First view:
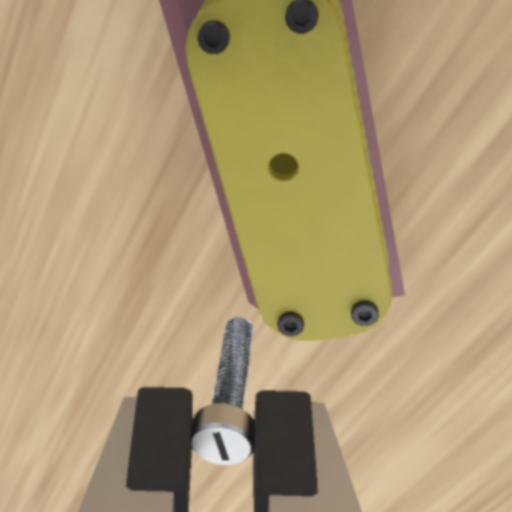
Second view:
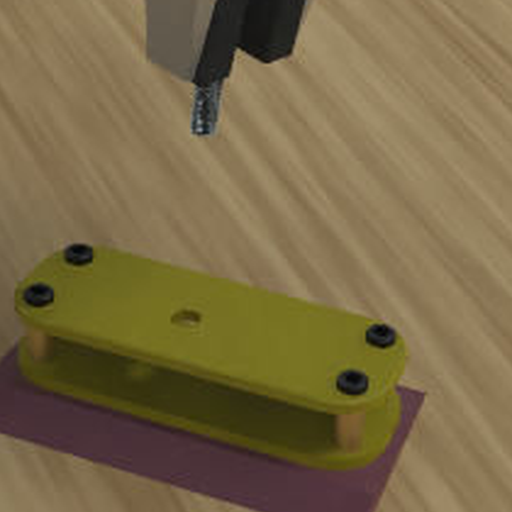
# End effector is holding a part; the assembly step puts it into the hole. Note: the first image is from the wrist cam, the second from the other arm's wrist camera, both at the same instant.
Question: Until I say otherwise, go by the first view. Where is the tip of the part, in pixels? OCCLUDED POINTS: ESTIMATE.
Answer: [239, 326]
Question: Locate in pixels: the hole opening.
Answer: [283, 167]
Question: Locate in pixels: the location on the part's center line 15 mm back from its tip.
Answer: [226, 412]
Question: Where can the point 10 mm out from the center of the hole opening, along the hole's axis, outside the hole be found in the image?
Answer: [279, 193]
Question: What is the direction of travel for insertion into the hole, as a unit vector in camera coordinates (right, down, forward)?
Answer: [0.14, -0.53, 0.84]
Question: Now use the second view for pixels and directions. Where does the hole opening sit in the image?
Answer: [185, 317]
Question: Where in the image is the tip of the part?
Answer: [202, 130]
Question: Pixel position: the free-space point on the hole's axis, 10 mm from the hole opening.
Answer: [185, 266]
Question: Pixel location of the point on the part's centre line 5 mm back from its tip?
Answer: [206, 101]
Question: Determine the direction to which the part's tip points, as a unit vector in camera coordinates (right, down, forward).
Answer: [-0.19, 0.73, 0.66]
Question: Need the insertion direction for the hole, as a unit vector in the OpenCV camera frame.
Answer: [-0.08, 0.80, 0.60]
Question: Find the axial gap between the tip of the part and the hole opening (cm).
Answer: 3.83
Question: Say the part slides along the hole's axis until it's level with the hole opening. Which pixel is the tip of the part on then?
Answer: [199, 340]
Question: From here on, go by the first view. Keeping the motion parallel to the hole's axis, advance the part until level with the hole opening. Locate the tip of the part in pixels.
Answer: [261, 197]
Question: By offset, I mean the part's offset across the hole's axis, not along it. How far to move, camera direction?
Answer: 6.3 mm toward the camera.
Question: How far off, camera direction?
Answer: 6.3 mm too far from the camera.
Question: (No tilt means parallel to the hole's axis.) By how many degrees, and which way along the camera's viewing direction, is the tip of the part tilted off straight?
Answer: 8° toward the camera
